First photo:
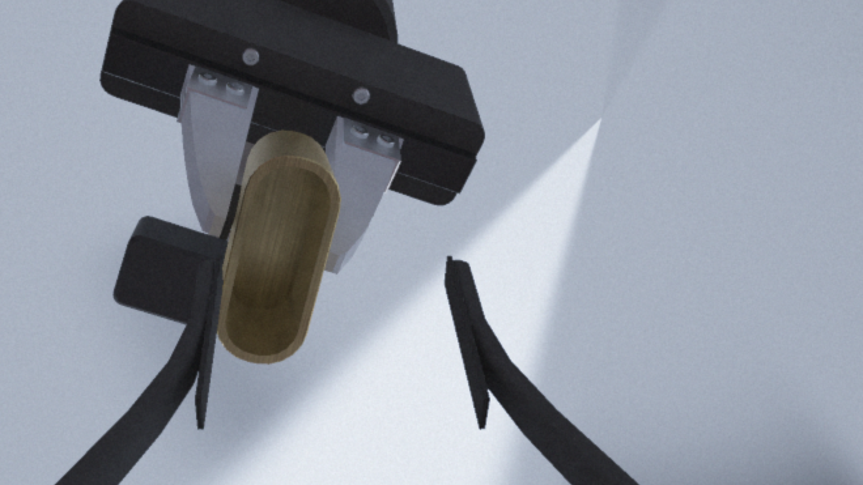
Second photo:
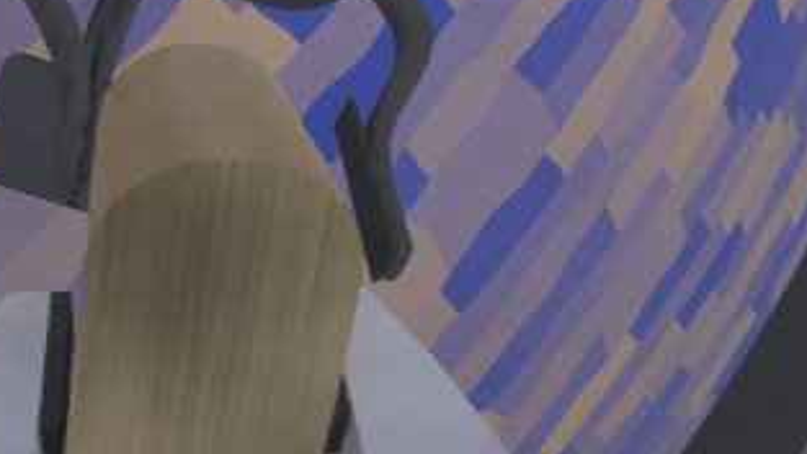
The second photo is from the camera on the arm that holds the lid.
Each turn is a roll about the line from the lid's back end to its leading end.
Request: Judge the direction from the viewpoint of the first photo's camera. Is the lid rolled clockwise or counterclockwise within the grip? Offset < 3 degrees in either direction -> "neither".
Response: counterclockwise
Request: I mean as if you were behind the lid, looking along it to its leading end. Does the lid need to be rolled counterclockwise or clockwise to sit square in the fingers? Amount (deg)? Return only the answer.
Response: counterclockwise, 6 degrees
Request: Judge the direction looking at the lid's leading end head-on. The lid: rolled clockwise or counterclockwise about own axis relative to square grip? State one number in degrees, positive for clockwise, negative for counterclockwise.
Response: -6
